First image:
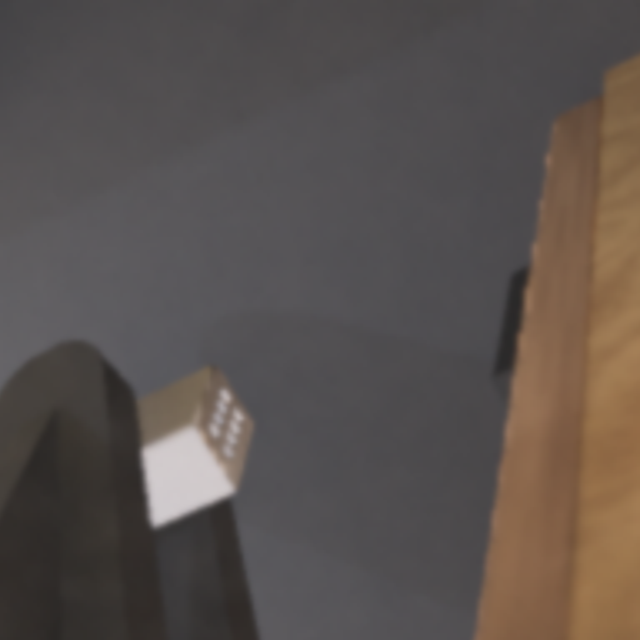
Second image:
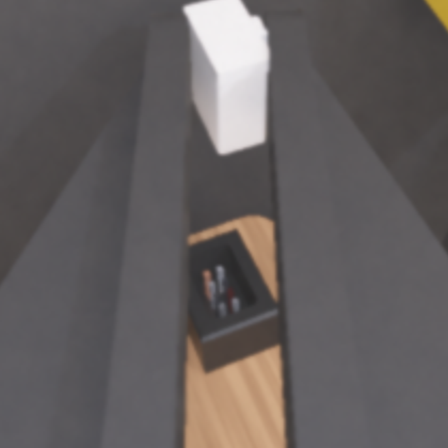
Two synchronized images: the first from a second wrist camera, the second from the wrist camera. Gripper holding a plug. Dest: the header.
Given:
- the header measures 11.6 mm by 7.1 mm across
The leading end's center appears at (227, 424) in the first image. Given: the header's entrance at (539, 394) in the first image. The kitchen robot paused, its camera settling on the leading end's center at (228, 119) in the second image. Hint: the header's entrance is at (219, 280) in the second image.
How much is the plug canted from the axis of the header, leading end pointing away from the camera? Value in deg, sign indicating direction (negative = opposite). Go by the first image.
7
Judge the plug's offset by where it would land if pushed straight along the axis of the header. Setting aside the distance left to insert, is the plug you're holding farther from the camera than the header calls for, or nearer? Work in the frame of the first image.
Farther
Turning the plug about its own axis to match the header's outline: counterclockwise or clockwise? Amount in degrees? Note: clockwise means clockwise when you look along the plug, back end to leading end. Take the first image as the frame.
1 degree counterclockwise
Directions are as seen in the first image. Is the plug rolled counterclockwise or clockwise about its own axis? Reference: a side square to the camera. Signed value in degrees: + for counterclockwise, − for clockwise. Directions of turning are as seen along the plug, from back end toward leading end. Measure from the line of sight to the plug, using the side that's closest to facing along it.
-21
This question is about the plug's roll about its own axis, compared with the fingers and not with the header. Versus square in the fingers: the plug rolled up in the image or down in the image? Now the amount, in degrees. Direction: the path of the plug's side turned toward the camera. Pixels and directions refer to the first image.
20 degrees up
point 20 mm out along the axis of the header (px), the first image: (290, 491)
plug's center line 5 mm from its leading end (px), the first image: (173, 448)
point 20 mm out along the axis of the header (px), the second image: (208, 178)
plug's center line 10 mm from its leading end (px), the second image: (227, 65)
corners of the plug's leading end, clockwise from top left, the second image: (191, 97), (235, 85), (266, 142), (219, 156)
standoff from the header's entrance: 24 mm
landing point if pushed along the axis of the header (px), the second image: (239, 242)
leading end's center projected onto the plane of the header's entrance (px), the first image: (509, 302)
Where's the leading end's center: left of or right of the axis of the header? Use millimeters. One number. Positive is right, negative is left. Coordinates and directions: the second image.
3
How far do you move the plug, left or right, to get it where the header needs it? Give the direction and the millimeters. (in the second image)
3 mm left
